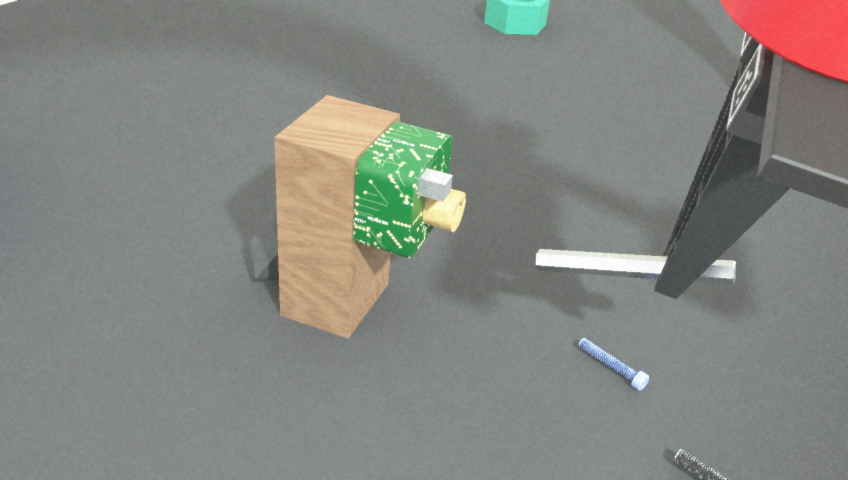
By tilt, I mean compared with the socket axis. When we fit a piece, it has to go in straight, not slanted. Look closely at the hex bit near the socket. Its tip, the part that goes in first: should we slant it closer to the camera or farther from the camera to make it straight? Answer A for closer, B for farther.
A
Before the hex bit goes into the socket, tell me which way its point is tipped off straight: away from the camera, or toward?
Away
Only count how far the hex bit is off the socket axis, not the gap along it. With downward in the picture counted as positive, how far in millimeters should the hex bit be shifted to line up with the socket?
-8 mm
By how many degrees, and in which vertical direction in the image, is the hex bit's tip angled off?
12° down
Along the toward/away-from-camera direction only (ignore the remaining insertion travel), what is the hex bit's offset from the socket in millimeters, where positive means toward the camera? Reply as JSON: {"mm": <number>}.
{"mm": -15}
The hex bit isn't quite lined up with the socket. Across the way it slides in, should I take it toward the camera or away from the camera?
toward
